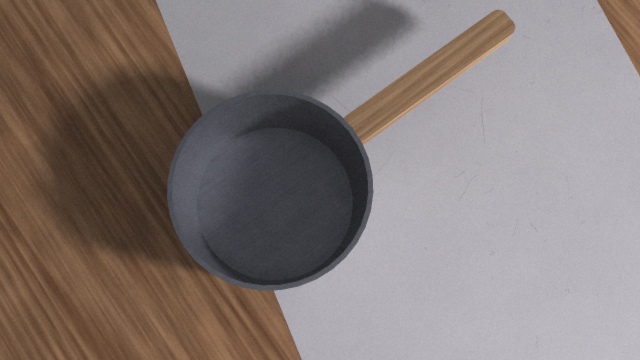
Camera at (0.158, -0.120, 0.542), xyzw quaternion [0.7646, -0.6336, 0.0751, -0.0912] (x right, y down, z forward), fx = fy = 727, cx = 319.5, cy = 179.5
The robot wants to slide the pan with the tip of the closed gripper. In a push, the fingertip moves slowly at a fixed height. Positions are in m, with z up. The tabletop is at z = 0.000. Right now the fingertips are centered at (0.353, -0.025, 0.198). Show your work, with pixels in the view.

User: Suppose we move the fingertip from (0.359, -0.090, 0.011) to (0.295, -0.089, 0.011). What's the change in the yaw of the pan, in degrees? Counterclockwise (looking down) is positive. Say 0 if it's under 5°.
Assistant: Center of mass: (285, 189)
Path: (330, 86) to (313, 165)
Looking along the push, its line passes 0.016 m left of the center of mass.
Pushing on the left turns it clockwise.
Answer: -14
